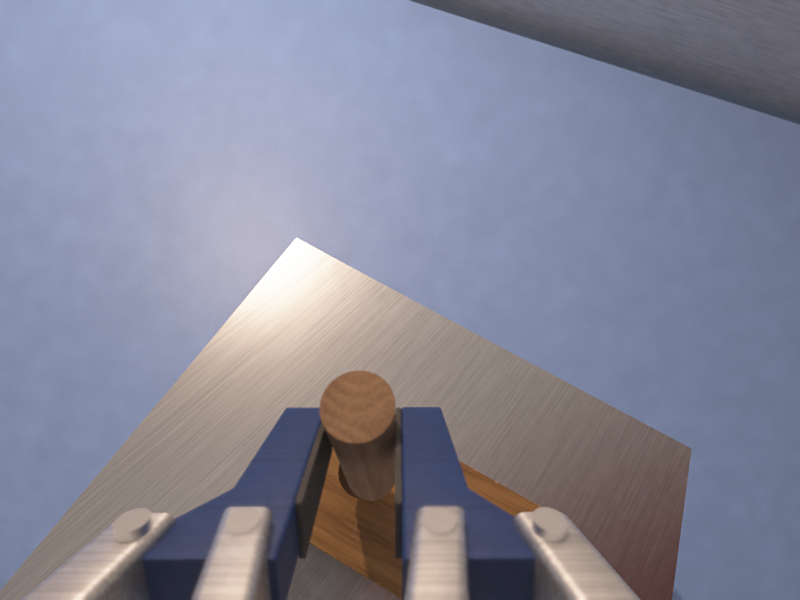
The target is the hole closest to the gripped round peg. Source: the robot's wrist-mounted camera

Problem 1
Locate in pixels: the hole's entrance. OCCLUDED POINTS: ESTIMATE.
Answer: (363, 471)
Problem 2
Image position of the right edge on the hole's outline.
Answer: (387, 472)
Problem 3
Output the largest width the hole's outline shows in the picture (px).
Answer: 53 px
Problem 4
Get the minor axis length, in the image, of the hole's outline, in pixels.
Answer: 49 px
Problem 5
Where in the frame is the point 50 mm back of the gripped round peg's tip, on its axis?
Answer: (359, 412)
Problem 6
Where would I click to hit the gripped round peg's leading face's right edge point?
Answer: (396, 473)
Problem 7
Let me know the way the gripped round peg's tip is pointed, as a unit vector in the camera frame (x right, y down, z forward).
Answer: [0.00, 0.57, 0.82]
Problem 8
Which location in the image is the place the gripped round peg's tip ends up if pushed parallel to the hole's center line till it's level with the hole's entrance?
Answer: (368, 477)
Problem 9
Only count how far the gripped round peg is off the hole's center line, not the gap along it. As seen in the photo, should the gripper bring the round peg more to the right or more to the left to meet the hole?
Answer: It should bring it more to the left.
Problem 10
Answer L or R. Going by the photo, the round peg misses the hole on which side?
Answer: R
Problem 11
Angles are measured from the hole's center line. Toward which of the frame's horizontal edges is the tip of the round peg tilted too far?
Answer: Toward the bottom edge
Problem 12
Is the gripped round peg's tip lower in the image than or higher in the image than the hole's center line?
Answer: lower
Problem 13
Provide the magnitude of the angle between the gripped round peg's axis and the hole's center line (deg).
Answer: 11 degrees
